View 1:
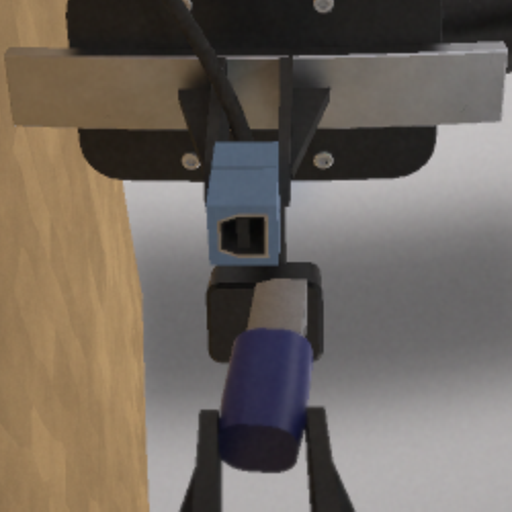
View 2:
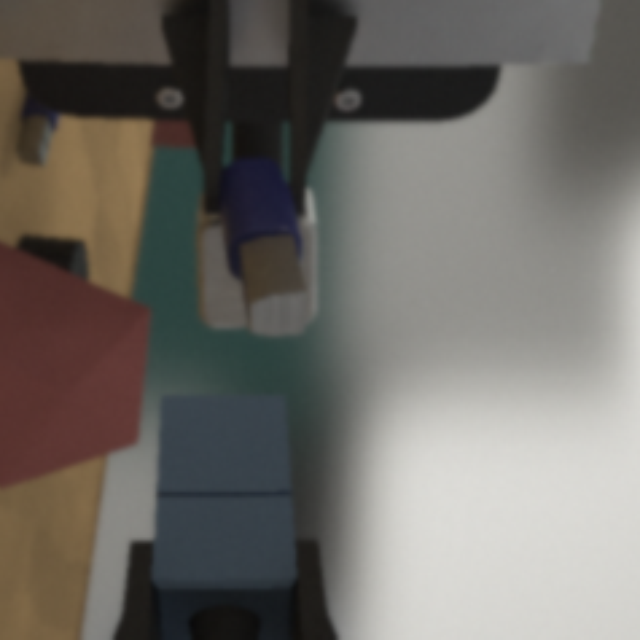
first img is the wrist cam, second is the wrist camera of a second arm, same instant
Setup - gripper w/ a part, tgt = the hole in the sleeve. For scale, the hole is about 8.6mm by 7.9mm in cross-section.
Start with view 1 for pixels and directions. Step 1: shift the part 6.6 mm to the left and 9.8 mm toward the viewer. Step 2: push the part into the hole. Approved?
Not yet. That move goes the wrong way. Tilt the part's back end 5 degrees to the right, pivoting on its tip. Move the part 6.6 mm to the left and 9.8 mm away from the viewer. Then slide it straight in.
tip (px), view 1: x=282, y=298
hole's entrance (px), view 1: x=243, y=236
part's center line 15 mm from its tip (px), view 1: x=270, y=369
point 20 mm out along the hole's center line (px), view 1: x=237, y=306
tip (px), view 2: x=277, y=316
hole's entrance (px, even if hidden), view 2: x=223, y=437
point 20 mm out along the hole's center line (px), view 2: x=222, y=313
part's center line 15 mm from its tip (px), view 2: x=262, y=243
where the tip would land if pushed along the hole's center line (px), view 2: x=289, y=489
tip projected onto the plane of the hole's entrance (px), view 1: x=282, y=192
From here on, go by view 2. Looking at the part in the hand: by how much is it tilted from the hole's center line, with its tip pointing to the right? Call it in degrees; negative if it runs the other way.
5
